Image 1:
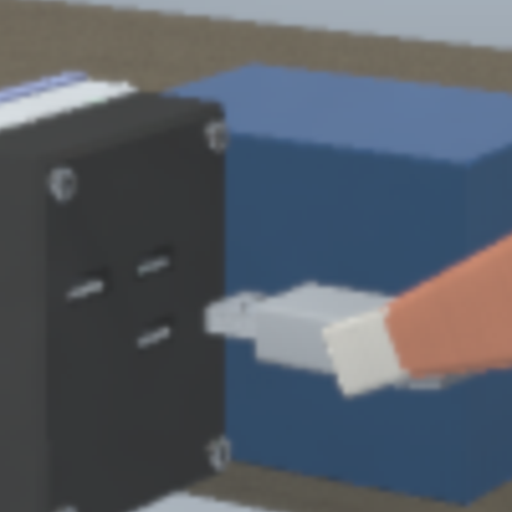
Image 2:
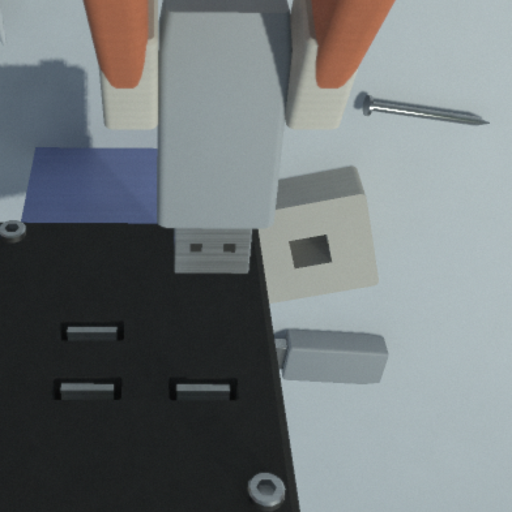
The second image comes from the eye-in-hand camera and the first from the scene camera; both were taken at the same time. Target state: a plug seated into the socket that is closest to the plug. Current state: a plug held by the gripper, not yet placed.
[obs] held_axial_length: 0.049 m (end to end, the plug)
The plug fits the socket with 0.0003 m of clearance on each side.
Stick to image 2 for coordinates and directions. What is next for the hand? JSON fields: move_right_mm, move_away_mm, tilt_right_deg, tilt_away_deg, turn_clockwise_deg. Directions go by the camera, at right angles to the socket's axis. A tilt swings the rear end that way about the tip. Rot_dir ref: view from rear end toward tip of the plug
{"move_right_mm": 0.0, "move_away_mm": -0.3, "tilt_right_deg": 0, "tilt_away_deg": 0, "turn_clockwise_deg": 0}
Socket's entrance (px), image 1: [89, 285]
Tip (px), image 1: [225, 311]
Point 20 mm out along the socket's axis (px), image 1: [178, 301]
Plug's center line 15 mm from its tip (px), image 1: [296, 324]
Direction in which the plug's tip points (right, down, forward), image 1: [-0.81, -0.01, 0.58]
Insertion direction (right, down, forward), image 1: [-0.81, -0.02, 0.58]
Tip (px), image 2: [210, 264]
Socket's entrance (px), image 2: [203, 388]
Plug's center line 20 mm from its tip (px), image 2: [216, 167]
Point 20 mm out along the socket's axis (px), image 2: [208, 310]
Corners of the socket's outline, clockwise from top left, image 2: [168, 377], [237, 377], [239, 400], [168, 400]
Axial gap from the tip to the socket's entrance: 30 mm
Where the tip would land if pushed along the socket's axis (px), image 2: [203, 387]
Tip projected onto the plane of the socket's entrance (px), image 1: [89, 287]
